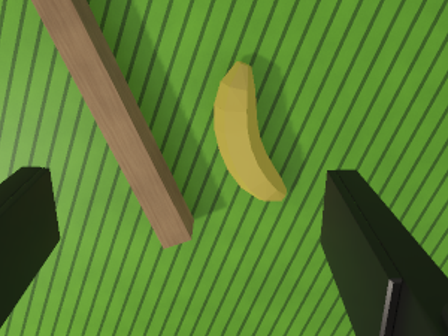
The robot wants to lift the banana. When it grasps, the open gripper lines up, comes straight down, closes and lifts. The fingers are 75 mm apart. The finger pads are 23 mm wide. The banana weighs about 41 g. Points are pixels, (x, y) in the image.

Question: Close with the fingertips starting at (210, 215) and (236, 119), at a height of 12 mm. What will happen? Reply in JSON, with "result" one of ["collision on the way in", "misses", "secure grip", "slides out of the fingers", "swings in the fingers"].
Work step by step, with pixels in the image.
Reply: Way in: a finger hits the banana at (247, 127).
Answer: {"result": "collision on the way in"}
